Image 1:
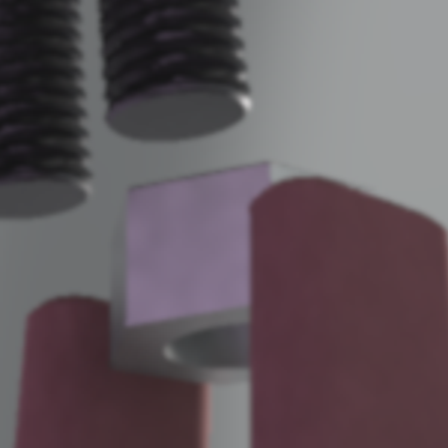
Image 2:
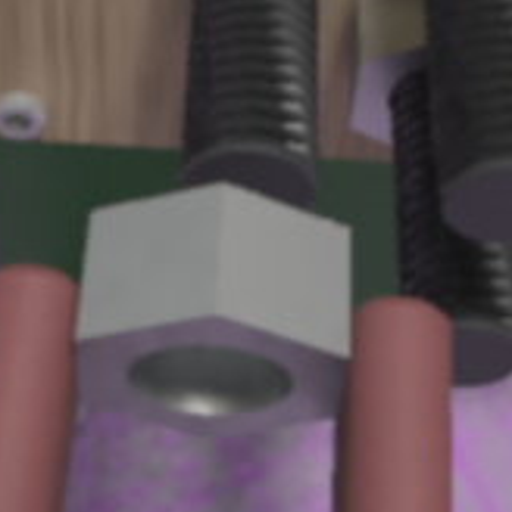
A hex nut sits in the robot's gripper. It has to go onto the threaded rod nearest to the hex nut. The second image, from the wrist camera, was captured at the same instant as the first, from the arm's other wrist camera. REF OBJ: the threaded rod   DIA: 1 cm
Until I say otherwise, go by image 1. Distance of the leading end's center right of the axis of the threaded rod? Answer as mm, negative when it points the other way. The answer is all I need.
3.4

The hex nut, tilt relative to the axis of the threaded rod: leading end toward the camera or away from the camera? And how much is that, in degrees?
Away, 4 deg

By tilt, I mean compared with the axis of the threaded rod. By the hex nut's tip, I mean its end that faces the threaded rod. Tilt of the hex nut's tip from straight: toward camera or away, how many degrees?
Away, 4°

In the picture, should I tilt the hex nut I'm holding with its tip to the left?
Yes

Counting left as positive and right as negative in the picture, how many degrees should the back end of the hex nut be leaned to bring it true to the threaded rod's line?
-4°

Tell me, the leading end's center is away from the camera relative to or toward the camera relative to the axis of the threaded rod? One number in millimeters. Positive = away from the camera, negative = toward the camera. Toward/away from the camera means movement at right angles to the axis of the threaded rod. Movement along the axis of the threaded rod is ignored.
0.5
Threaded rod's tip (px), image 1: x=179, y=118
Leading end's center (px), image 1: x=242, y=213
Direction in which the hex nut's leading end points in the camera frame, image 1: [-0.08, -0.84, 0.54]
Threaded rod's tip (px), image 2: x=248, y=191
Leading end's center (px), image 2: x=218, y=251
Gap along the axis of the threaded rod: 6.8 mm
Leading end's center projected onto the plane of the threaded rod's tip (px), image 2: x=222, y=164
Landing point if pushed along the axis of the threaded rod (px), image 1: x=231, y=114

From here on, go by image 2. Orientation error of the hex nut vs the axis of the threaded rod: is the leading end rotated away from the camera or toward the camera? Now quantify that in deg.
Toward, 6 deg
